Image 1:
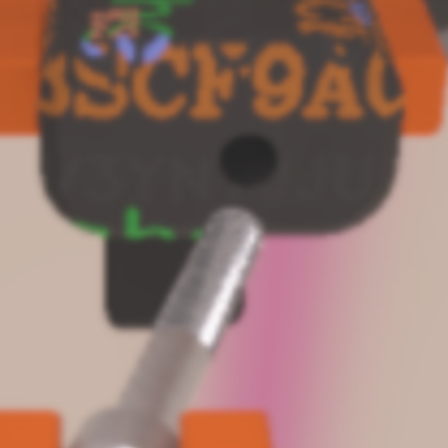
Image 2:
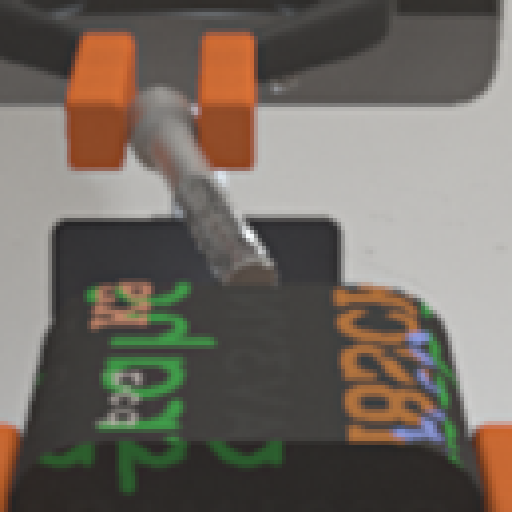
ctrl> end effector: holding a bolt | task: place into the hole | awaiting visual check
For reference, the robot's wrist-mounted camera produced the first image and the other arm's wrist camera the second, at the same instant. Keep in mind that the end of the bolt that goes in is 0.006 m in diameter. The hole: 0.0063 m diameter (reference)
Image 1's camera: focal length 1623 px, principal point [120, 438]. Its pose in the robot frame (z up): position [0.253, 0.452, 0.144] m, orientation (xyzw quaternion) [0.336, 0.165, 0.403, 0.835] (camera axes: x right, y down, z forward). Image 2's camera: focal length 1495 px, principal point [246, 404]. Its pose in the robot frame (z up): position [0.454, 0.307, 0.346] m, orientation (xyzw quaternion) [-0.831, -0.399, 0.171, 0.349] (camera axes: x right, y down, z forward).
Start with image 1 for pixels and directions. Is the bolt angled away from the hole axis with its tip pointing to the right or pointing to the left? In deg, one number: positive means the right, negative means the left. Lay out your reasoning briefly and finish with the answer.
Tip at [235, 234]
30 mm back along its center line: [151, 410]
If it were straight, that would be at [256, 409]
The difference has a component of 104.7 px to the left
At about 12.03 px/mm, that's 104.7 / 12.03 = 8.7 mm
Its back end leans asin(8.7 / 30) = 17° that way, so its tip points to the right
Answer: 17
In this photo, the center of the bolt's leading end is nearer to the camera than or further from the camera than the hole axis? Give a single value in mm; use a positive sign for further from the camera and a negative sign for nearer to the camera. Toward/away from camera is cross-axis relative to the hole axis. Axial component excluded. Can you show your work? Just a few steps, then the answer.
Tip at [235, 234], hole at [248, 160]
Gap along the axis ≈ 17.6 mm
Pushed straight in, it lands at [225, 154]
Its miss has a component of 9.0 px nearer to the camera
Scale that way ≈ 8.44 px/mm
Offset = 9.0 / 8.44 = 1.1 mm
Answer: -1.1
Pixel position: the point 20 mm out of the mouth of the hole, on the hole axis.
[262, 252]
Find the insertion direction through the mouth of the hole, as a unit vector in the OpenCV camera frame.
[0.00, -0.59, 0.81]
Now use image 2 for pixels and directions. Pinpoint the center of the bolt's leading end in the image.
[250, 284]
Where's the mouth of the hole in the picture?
[276, 368]
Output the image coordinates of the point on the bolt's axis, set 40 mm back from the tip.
[159, 126]
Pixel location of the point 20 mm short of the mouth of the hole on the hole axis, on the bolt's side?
[273, 267]
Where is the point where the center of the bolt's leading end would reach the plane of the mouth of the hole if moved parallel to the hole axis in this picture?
[251, 374]
